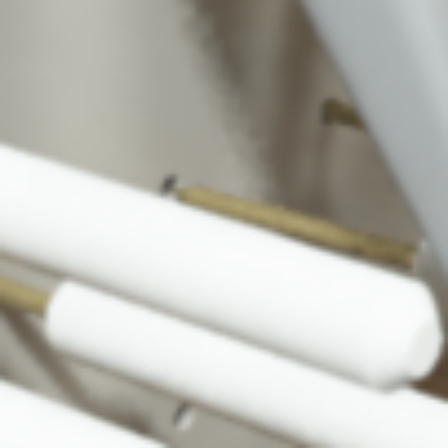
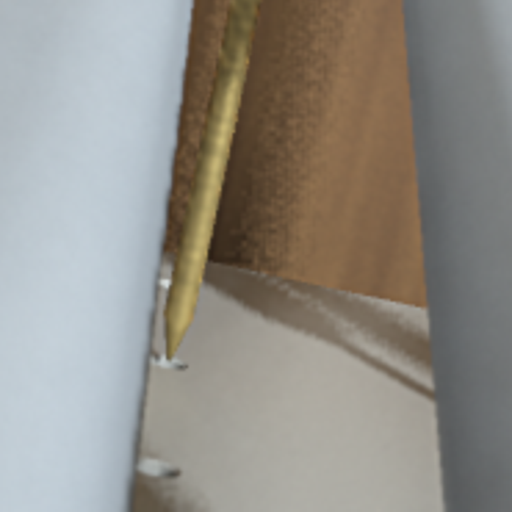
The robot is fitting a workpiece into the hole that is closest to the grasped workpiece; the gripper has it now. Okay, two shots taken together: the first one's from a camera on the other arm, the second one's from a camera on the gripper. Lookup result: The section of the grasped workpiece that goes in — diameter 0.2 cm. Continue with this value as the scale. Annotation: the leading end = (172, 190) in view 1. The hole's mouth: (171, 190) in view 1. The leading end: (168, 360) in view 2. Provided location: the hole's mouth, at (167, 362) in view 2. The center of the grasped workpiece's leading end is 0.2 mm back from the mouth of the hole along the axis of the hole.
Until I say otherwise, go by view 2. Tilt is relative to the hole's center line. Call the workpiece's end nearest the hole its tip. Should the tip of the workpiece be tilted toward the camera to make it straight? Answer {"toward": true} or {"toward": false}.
{"toward": true}

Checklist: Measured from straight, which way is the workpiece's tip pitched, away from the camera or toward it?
The tip is pitched 2° away from the camera.

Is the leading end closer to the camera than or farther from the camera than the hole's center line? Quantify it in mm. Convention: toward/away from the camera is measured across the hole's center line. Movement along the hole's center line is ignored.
closer, 0.1 mm

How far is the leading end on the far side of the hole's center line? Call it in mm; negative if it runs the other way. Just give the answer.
-0.1
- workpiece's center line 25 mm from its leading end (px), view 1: (398, 253)
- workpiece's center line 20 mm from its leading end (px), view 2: (232, 65)
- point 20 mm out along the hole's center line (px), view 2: (231, 65)
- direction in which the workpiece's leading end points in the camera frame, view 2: [-0.21, 0.98, -0.02]
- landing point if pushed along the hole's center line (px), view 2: (168, 362)
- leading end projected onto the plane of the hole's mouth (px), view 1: (170, 190)
